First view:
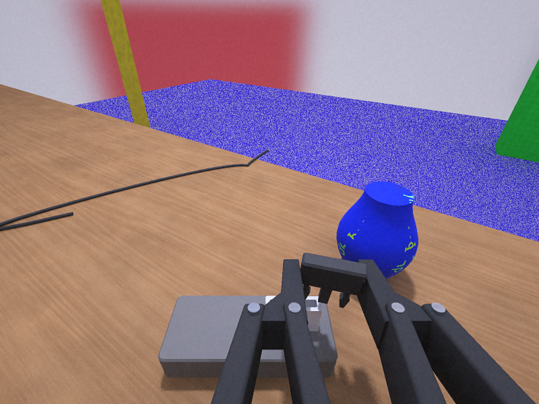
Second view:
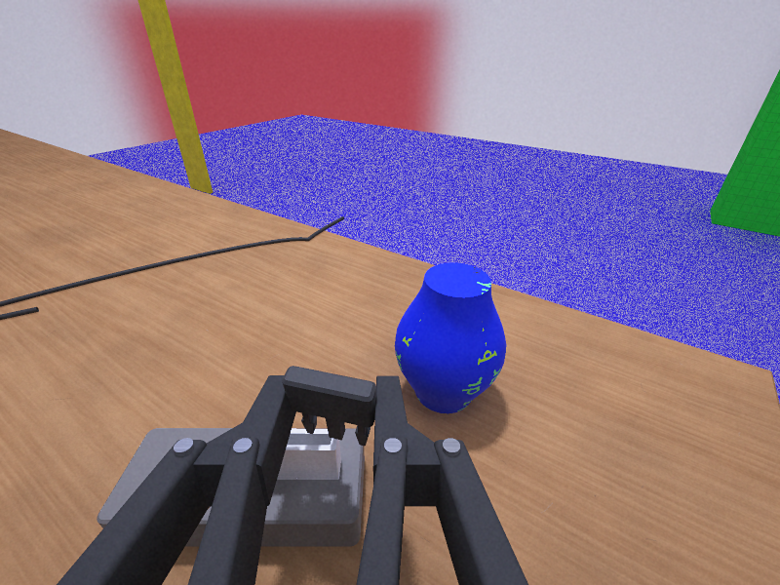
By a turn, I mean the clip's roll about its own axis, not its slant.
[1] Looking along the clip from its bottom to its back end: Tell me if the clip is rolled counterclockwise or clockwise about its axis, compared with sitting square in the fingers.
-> Counterclockwise
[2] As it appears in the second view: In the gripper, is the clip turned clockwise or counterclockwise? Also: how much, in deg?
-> 13 degrees clockwise
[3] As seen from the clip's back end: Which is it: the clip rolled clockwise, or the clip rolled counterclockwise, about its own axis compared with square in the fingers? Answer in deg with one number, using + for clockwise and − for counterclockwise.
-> +13
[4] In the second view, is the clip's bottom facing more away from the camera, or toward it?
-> Away
